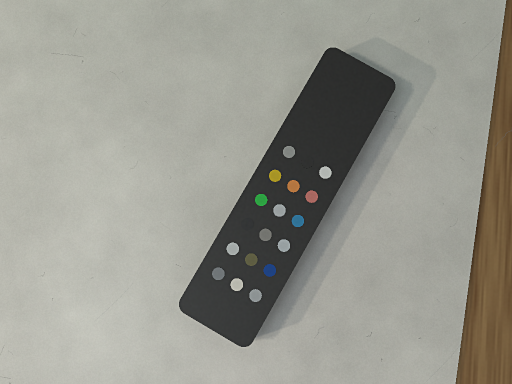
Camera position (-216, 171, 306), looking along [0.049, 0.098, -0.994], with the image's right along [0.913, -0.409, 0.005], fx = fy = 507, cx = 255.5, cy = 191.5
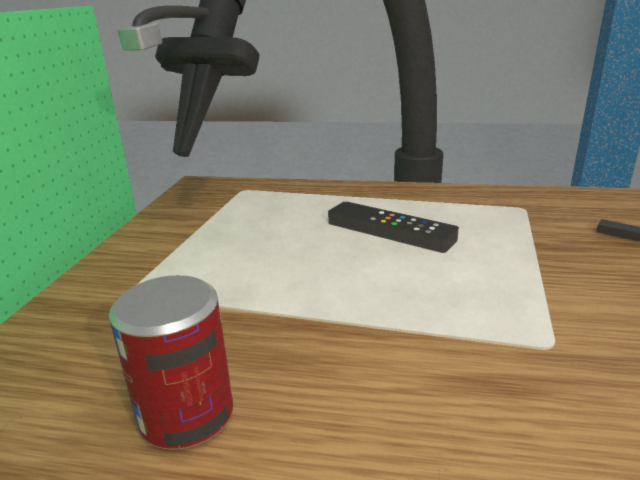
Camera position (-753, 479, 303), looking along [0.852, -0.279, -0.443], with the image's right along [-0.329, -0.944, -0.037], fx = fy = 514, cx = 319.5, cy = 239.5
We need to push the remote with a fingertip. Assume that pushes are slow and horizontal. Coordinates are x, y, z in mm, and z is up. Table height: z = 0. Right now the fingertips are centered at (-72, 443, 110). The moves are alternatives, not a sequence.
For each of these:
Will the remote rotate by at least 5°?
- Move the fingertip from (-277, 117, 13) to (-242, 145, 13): No.
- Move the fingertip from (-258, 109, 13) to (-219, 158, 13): No.
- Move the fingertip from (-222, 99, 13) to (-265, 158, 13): Yes.
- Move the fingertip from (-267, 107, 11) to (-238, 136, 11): No.
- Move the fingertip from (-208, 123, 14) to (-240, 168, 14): Yes.
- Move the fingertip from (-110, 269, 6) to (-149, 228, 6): No.
